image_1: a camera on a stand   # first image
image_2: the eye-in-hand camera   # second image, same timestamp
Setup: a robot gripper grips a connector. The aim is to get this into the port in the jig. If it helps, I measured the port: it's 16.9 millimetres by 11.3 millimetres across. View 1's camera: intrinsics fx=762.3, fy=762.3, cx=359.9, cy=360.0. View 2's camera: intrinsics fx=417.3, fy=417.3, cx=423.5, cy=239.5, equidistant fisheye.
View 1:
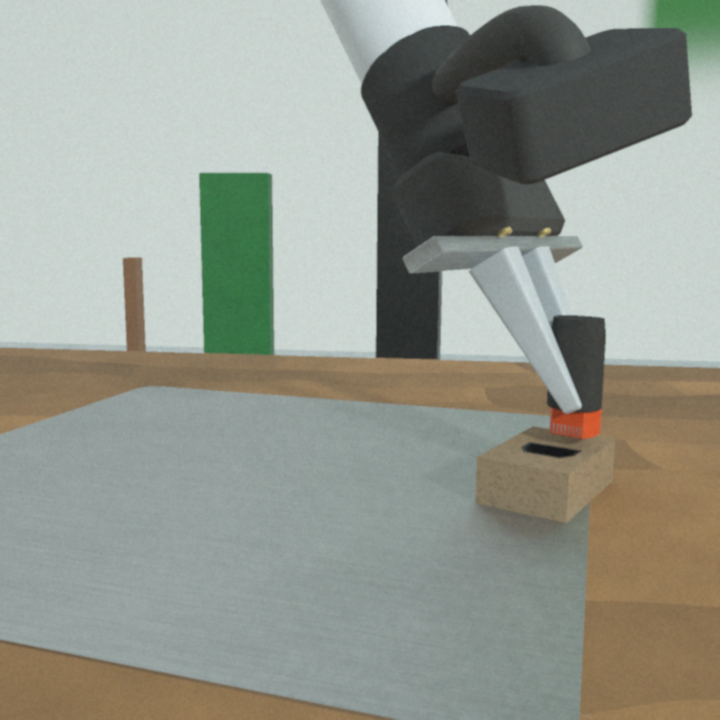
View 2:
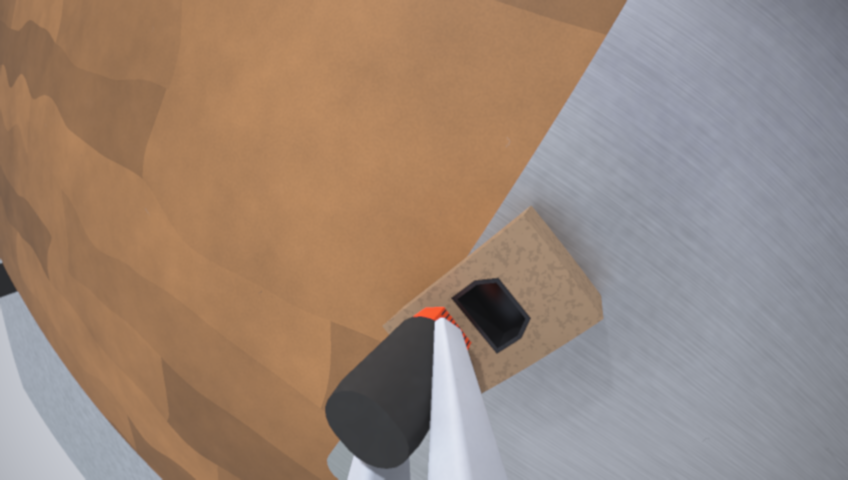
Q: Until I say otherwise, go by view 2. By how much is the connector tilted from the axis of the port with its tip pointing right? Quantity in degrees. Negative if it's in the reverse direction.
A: 0
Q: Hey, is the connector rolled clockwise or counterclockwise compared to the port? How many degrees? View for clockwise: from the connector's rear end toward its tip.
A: Clockwise, 2°
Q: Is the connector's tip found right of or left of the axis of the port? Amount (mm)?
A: Left, 12.3 mm
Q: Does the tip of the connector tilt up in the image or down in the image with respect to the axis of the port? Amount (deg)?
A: 0°
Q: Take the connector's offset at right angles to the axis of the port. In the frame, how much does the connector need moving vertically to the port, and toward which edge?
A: 6.2 mm, toward the top edge
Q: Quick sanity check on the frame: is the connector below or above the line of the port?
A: Below
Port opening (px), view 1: (548, 450)
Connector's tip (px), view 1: (572, 433)
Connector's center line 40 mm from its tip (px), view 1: (578, 323)
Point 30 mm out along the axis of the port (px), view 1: (552, 366)
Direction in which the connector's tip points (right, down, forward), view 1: [-0.01, 0.99, 0.17]
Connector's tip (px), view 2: (442, 334)
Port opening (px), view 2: (494, 312)
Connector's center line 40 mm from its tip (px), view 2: (370, 425)
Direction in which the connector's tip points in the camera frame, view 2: [0.36, -0.22, 0.91]
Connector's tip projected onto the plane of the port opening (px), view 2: (447, 328)
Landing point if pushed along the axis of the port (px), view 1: (571, 443)
